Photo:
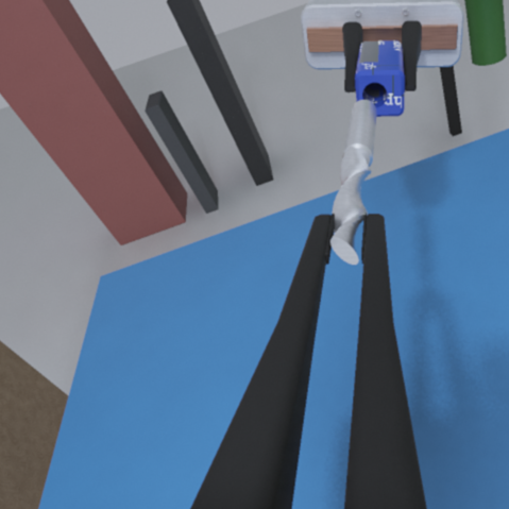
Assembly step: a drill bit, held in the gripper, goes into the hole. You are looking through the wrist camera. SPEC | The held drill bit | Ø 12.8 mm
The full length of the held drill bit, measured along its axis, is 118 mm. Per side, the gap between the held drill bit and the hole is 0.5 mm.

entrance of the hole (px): [374, 95]
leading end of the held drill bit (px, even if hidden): [364, 111]
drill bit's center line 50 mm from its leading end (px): [358, 156]
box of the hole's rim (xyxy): [362, 82, 387, 107]
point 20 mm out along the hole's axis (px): [374, 108]
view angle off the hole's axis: 19°
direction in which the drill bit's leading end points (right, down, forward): [0.03, -0.65, 0.76]
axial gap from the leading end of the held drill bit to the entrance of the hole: 24.7 mm
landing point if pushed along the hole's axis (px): [366, 94]
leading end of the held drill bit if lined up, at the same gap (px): [373, 111]
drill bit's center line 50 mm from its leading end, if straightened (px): [359, 154]

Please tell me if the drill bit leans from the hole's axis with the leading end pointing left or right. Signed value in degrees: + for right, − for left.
+1

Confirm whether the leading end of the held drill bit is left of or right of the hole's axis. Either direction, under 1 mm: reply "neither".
left

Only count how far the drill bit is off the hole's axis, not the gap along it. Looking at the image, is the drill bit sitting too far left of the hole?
Yes

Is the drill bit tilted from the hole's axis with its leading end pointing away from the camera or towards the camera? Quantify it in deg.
towards, 1°
